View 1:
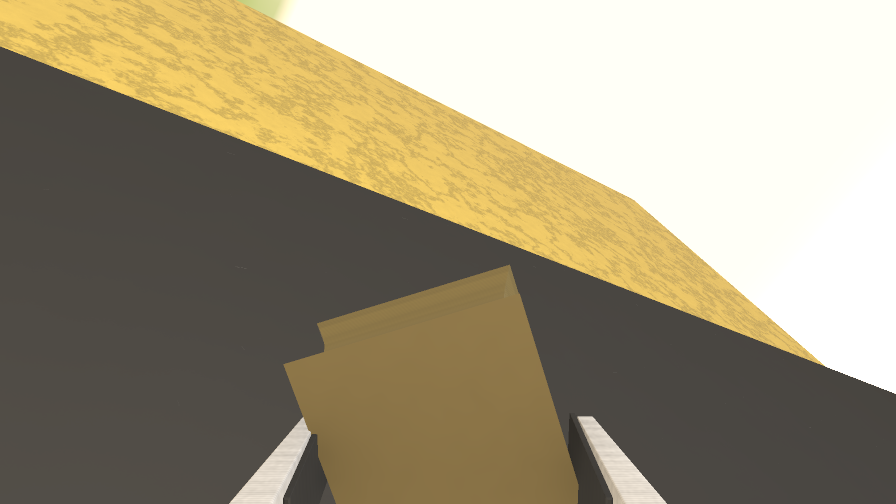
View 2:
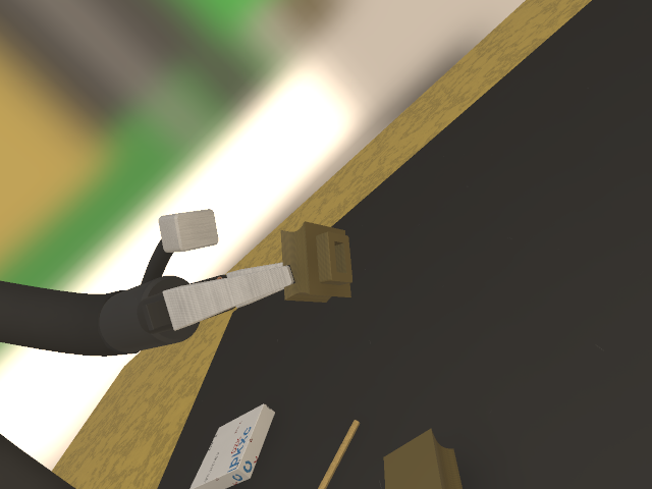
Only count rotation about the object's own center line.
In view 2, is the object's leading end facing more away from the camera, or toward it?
toward

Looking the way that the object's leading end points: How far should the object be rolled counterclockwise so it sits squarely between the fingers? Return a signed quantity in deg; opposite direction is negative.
-18
